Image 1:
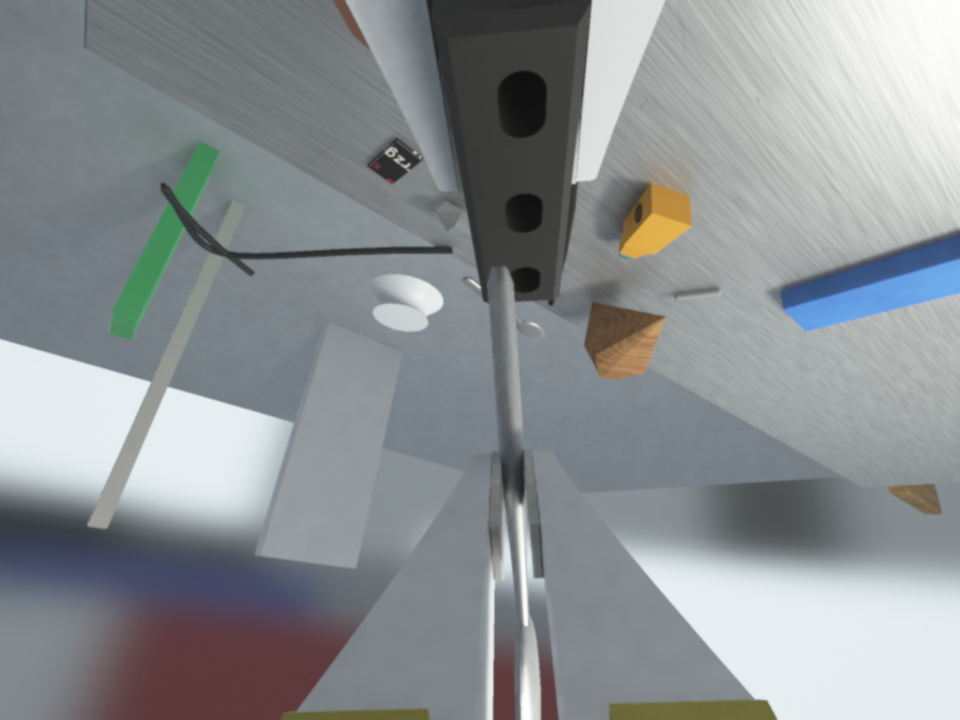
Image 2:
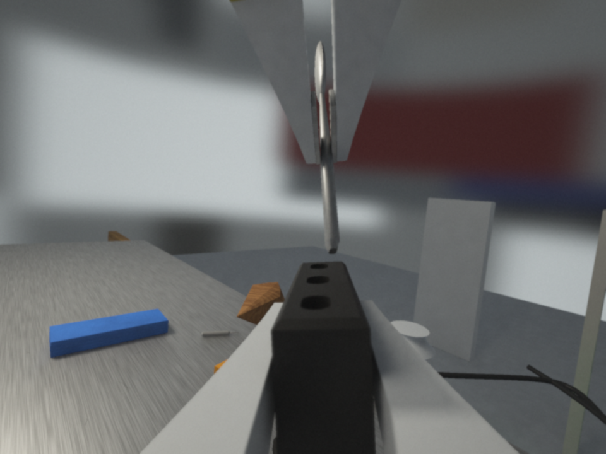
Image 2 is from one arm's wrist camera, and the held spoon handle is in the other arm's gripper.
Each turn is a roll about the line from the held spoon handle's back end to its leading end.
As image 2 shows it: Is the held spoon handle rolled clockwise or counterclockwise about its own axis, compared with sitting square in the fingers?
clockwise
